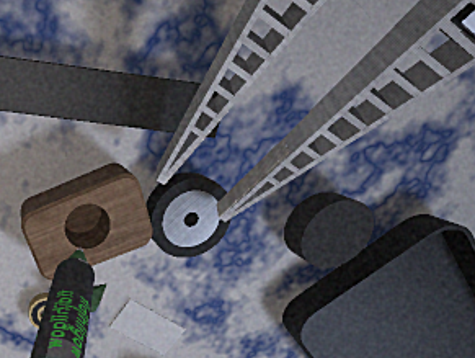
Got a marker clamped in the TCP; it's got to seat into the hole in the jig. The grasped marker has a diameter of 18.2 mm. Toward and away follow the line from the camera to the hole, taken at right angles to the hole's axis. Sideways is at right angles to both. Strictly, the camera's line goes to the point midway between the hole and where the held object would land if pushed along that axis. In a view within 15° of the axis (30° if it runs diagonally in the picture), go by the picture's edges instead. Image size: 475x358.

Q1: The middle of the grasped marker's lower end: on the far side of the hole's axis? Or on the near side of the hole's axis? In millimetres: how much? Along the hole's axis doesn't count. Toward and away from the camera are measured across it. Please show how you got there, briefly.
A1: Leading end at [80, 249], hole at [87, 226]
Gap along the axis ≈ 16.4 mm
Pushed straight in, it lands at [76, 238]
Its miss has a component of 6.1 px to the far side
Scale that way ≈ 1.79 px/mm
Offset = 6.1 / 1.79 = 3.4 mm
Final answer: 3.4 mm to the far side
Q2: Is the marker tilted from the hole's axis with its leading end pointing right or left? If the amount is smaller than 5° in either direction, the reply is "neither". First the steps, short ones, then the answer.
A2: Leading end at [80, 249]
50 mm back along its center line: [69, 300]
If it were straight, that would be at [95, 290]
The difference has a component of 28.3 px left
At about 2.46 px/mm, that's 28.3 / 2.46 = 11.5 mm
Its tail end leans asin(11.5 / 50) = 13° that way, so its leading end points right
Final answer: right
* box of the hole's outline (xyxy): [64, 203, 110, 248]
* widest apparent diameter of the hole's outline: 47 px
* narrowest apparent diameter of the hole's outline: 44 px
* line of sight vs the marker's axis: 25°
